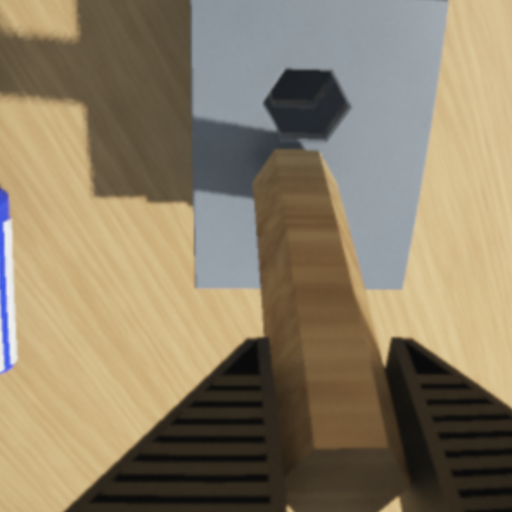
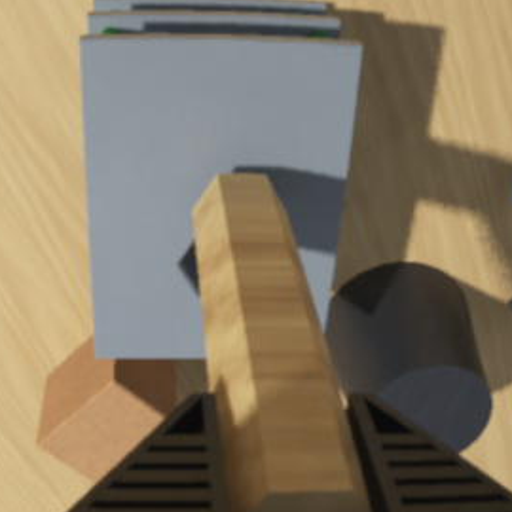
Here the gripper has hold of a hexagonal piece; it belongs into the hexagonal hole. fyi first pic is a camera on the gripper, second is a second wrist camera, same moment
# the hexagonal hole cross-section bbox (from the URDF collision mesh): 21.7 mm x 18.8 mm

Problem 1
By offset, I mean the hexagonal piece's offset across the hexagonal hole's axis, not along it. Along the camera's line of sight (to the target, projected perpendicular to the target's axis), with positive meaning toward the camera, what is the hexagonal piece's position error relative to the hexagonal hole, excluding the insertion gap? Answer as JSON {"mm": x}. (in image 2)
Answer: {"mm": 17.5}
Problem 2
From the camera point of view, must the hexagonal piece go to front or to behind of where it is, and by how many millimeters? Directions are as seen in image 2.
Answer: To behind, 17.5 mm
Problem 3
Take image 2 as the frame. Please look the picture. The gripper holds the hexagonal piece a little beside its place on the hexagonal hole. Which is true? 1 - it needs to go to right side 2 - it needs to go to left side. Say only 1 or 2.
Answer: 2
